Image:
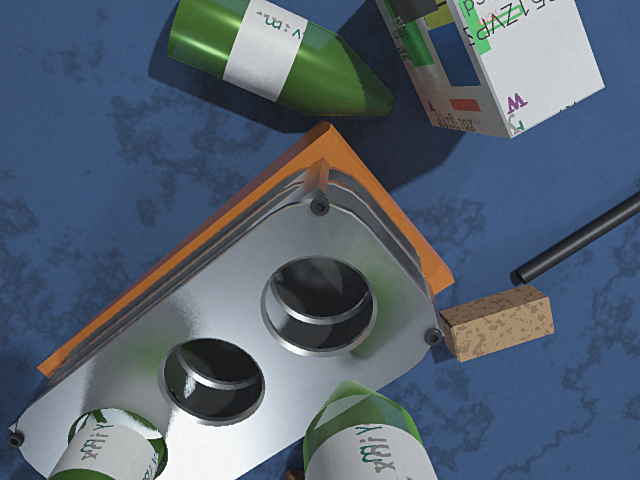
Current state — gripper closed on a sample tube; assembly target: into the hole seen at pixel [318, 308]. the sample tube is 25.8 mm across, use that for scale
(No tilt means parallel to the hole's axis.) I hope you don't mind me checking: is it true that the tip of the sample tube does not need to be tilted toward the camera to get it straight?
No
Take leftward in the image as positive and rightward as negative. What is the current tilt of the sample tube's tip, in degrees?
7°
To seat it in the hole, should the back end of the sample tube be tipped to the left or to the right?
left
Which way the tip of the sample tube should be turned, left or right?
It should be turned to the right.
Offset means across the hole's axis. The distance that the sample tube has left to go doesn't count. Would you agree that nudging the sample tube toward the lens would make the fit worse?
No
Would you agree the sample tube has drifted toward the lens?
No
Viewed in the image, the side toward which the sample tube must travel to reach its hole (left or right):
Left
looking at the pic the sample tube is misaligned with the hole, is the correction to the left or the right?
to the left
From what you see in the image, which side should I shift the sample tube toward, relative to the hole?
The left
